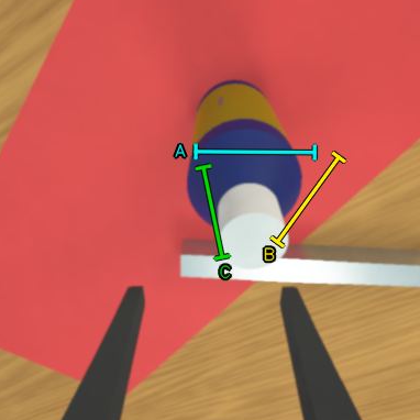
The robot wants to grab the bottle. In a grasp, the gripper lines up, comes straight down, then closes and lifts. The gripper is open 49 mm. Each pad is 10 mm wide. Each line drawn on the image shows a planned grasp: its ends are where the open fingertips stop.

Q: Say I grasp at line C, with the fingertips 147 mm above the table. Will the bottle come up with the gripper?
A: No.
